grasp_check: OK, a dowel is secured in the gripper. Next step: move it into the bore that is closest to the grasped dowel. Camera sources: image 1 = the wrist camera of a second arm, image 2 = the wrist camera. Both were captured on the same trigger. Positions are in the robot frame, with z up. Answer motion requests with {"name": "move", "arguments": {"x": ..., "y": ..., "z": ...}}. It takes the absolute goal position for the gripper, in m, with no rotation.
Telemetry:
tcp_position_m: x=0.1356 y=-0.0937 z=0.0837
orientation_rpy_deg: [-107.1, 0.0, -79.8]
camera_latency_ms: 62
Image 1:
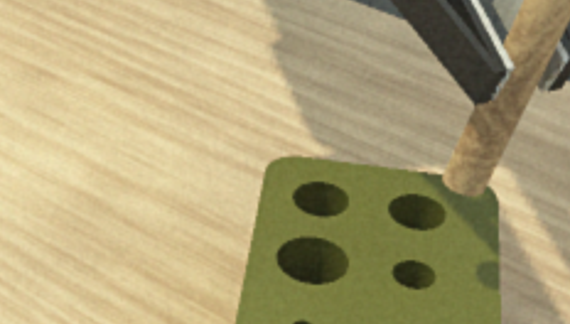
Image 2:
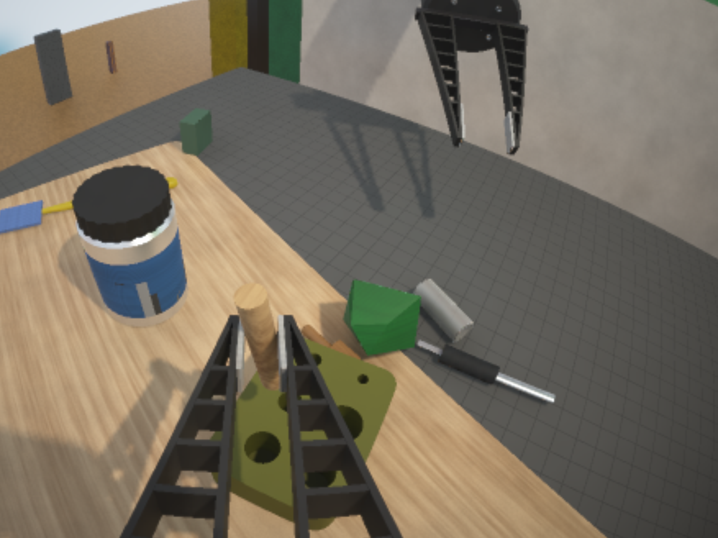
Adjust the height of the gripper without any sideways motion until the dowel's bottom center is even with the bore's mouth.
{"name": "move", "arguments": {"x": 0.1356, "y": -0.0937, "z": 0.0596}}
